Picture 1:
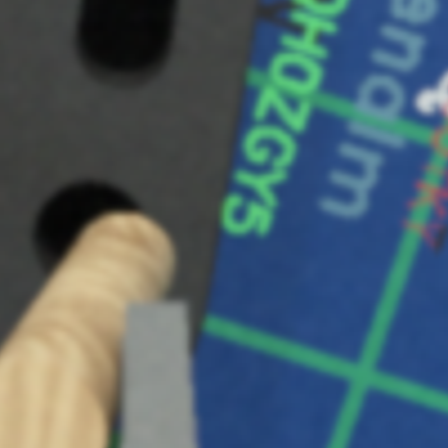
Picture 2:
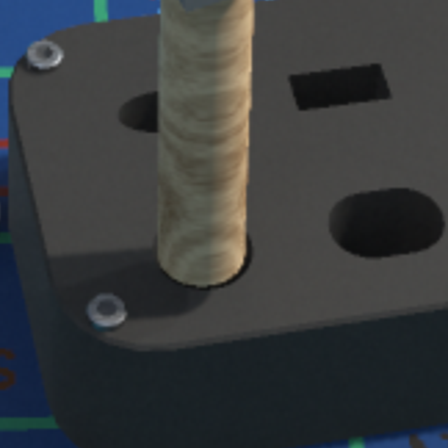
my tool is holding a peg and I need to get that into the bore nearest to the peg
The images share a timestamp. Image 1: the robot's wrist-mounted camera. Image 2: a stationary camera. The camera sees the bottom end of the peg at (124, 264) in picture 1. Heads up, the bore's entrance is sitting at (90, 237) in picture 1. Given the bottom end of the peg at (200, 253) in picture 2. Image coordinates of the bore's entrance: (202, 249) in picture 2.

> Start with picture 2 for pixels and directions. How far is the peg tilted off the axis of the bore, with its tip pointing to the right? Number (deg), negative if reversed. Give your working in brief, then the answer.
Tip at (200, 253)
30 mm back along its center line: (205, 58)
If it were straight, that would be at (213, 76)
The difference has a component of 9.4 px to the left
At about 9.41 px/mm, that's 9.4 / 9.41 = 1.0 mm
Its rear end leans asin(1.0 / 30) = 2° that way, so its tip points to the right
Final answer: 2
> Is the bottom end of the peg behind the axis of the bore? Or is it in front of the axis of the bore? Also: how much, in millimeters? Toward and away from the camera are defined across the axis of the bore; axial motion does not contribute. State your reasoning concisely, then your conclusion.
Tip at (200, 253), bore at (202, 249)
Gap along the axis ≈ 4.1 mm
Pushed straight in, it lands at (199, 275)
Its miss has a component of 26.8 px toward the viewer
Scale that way ≈ 6.98 px/mm
Offset = 26.8 / 6.98 = 3.8 mm
Final answer: in front, 3.8 mm
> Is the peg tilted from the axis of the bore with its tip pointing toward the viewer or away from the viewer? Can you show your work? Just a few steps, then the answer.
Tip at (200, 253)
30 mm back along its center line: (205, 58)
If it were straight, that would be at (213, 76)
The difference has a component of 18.6 px away from the viewer
At about 7.04 px/mm, that's 18.6 / 7.04 = 2.6 mm
Its rear end leans asin(2.6 / 30) = 5° that way, so its tip points toward the viewer
Final answer: toward
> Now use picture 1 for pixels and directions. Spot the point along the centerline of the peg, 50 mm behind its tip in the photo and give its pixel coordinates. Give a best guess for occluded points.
(58, 385)
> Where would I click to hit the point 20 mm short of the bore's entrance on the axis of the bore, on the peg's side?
(86, 276)
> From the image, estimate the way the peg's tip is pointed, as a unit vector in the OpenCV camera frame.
[0.09, -0.09, 0.99]
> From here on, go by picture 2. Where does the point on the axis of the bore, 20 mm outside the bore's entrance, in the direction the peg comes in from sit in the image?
(211, 136)
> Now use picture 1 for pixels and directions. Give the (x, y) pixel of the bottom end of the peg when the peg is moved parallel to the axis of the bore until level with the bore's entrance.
(124, 256)
